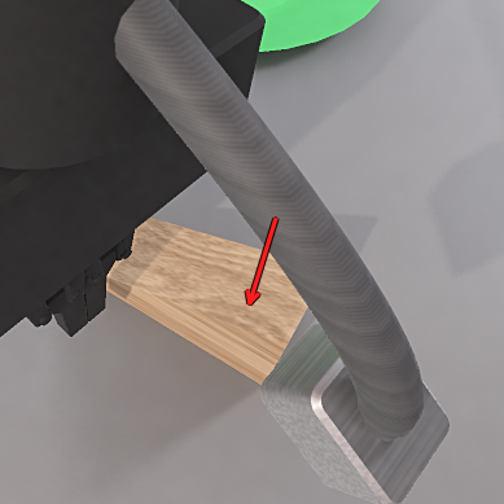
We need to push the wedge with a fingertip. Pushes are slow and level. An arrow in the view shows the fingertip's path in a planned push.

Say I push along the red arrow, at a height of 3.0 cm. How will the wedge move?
It slides, and turns clockwise by about 30° (seen from above).
